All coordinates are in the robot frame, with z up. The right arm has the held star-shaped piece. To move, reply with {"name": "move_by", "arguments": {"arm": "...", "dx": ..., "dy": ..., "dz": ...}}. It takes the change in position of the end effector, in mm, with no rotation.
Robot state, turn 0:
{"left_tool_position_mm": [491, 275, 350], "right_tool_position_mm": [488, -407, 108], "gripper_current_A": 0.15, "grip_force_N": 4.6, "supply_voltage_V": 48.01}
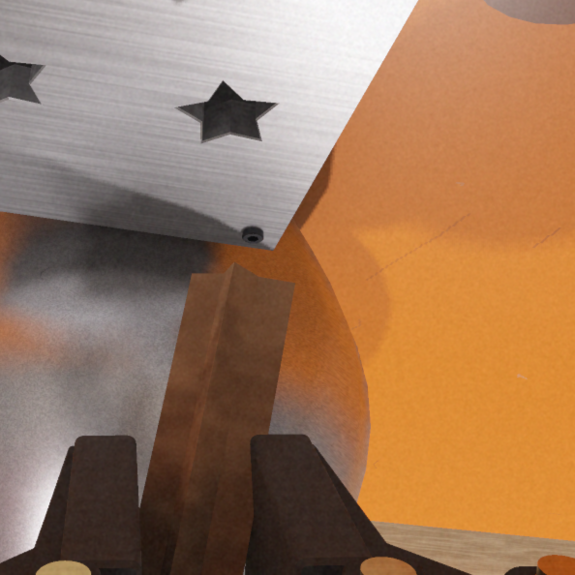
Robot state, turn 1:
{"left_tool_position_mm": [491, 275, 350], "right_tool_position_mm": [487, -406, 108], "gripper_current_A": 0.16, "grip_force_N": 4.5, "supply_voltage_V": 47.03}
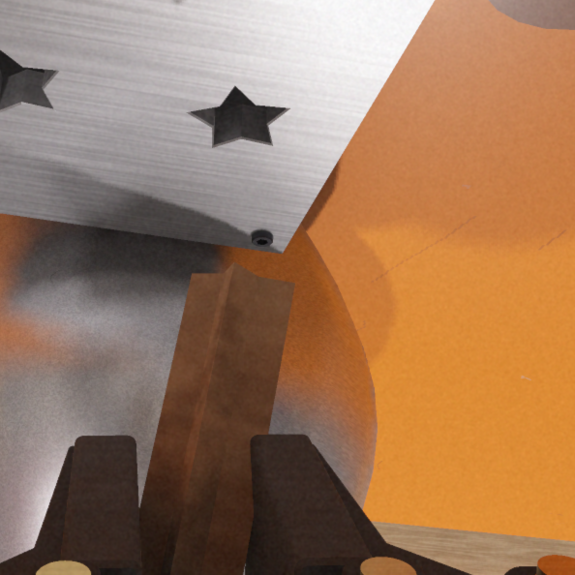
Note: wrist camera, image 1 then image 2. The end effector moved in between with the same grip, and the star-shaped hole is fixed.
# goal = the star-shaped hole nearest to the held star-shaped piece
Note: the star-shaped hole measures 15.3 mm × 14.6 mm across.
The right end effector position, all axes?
[487, -406, 108]
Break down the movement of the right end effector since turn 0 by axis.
[-1, 1, 0]
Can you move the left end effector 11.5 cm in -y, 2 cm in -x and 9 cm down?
{"name": "move_by", "arguments": {"arm": "left", "dx": -20, "dy": -115, "dz": -90}}
